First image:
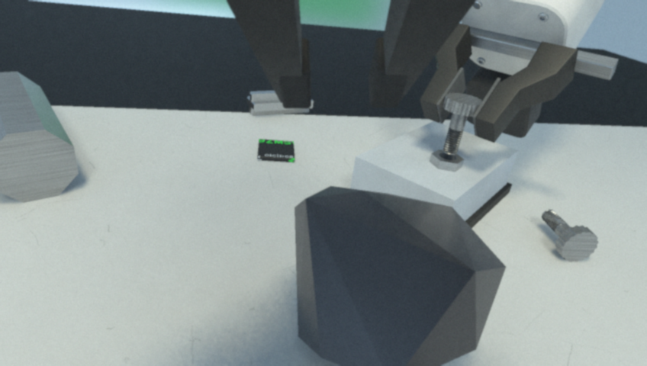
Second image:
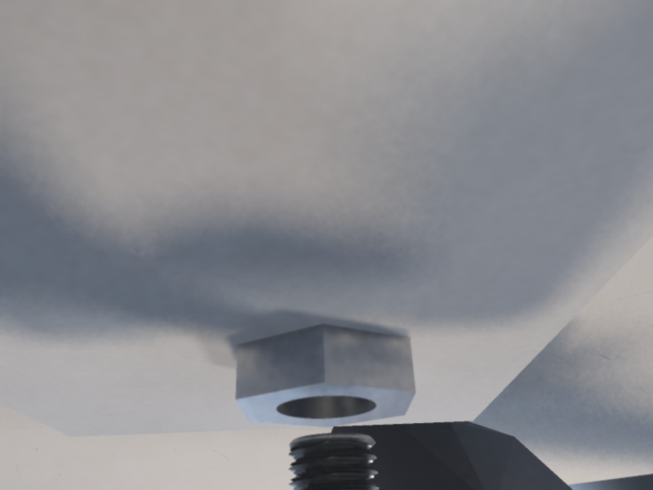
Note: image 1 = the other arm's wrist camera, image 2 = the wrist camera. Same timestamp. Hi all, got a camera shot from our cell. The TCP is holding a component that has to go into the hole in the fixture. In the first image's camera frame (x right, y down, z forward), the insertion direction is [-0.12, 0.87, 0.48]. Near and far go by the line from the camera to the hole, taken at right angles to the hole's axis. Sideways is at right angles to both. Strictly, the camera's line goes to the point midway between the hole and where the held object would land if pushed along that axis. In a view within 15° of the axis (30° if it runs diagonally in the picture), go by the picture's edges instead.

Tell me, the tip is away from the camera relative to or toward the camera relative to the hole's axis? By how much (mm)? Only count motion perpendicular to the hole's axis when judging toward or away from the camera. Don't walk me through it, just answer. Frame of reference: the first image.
0 mm

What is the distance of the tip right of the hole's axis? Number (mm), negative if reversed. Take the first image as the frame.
0

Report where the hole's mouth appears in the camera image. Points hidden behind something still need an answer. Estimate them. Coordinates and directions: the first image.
[447, 156]

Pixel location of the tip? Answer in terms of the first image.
[449, 151]

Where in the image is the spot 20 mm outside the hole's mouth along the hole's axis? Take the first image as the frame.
[457, 122]

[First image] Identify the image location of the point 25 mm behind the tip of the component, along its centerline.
[461, 107]

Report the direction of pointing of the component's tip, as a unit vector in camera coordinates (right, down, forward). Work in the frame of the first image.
[-0.12, 0.87, 0.48]

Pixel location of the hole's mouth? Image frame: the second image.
[326, 408]

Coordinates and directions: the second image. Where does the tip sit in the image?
[331, 440]

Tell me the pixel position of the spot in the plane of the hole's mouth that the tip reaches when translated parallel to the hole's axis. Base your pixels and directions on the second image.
[330, 407]

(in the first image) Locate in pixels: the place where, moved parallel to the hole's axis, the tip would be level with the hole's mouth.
[448, 156]
